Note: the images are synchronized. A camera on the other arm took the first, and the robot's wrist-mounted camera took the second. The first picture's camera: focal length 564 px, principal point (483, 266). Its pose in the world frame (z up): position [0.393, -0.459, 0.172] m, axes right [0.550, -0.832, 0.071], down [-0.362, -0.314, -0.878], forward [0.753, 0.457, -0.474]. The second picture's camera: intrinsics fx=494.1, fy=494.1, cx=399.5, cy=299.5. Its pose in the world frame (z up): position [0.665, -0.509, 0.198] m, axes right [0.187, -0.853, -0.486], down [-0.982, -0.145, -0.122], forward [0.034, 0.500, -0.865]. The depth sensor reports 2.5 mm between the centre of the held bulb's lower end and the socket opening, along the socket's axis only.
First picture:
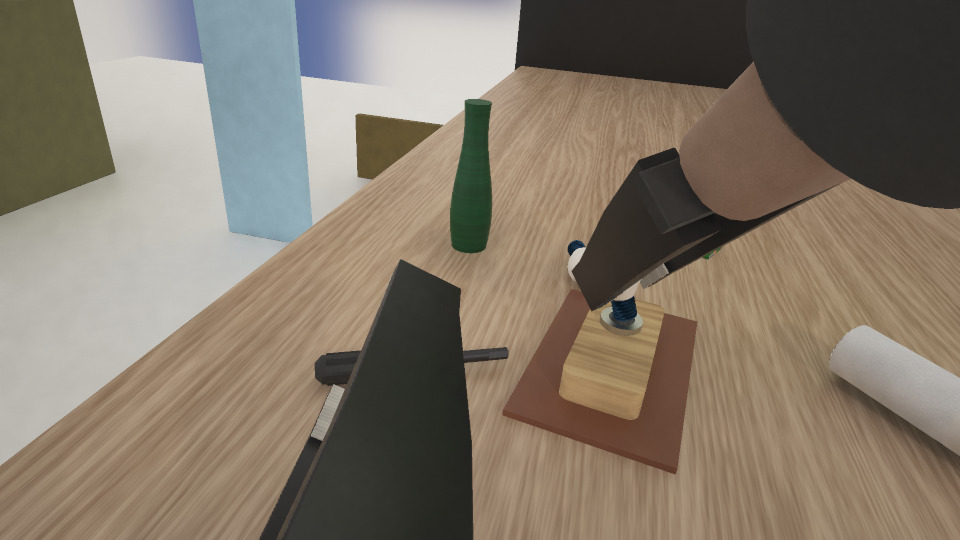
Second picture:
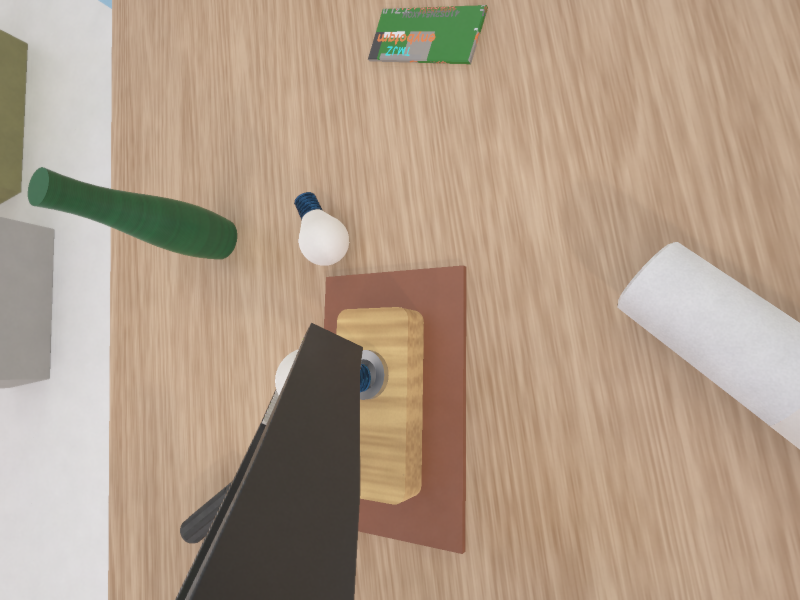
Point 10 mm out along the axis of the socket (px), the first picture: (625, 301)
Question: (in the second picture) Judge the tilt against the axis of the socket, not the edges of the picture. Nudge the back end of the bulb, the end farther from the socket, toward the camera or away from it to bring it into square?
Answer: Toward the camera
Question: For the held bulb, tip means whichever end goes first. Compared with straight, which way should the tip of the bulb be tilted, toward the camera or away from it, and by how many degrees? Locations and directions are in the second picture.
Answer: Away from the camera, 19°
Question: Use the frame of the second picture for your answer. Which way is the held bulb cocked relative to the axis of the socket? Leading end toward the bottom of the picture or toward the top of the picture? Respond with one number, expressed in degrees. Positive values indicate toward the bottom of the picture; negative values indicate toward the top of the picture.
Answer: -1
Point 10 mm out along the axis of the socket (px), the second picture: (349, 374)
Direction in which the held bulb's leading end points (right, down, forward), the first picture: [0.24, 0.90, 0.37]
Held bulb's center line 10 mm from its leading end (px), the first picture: (622, 298)
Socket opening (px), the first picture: (621, 317)
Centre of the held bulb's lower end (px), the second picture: (362, 377)
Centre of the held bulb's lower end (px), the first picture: (625, 315)
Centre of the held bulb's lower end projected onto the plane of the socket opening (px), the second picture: (366, 377)
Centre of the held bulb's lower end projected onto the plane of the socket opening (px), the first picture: (624, 319)
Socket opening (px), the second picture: (363, 374)
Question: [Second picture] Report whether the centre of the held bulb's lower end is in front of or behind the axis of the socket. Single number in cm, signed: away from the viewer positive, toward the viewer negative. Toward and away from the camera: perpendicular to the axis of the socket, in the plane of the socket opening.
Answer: -0.15
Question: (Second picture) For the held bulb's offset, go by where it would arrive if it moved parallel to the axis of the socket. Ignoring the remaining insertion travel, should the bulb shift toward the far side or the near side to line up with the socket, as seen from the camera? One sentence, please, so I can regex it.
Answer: It should shift toward the far side.
